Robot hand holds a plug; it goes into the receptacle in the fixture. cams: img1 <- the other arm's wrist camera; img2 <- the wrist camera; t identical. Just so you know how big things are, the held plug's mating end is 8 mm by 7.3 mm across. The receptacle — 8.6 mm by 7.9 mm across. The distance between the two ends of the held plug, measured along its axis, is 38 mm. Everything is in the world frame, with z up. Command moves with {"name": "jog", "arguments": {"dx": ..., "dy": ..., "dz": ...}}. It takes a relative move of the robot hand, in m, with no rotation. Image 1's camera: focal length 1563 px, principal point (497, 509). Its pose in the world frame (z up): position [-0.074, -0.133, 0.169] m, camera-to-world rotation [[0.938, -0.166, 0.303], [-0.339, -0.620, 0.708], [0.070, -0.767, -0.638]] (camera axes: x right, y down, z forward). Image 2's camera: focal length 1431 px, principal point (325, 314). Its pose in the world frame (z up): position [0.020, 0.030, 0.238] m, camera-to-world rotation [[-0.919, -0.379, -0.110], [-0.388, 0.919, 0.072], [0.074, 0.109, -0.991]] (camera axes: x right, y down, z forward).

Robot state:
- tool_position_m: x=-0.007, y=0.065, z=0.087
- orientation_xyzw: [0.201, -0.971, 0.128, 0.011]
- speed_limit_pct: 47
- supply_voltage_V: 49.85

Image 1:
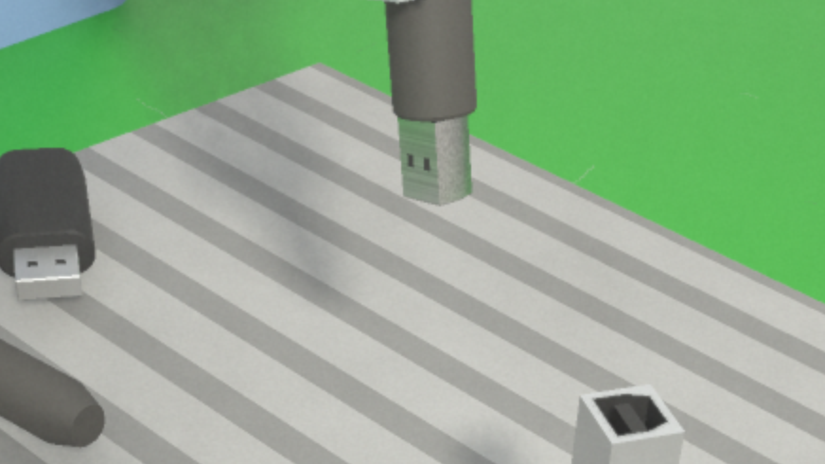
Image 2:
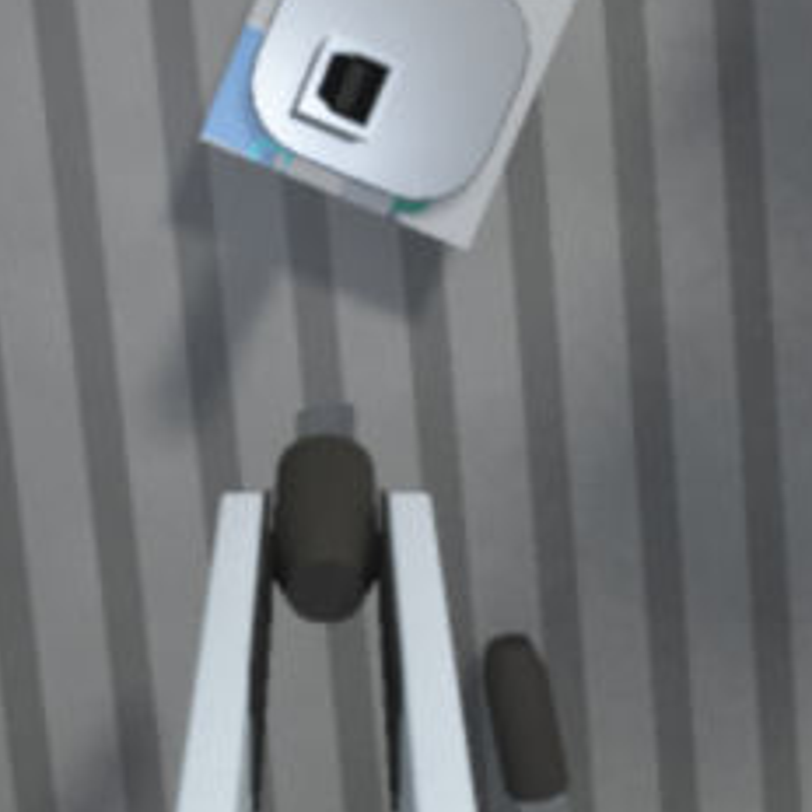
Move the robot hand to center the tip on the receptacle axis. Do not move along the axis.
{"name": "jog", "arguments": {"dx": 0.013, "dy": -0.042, "dz": 0.000}}
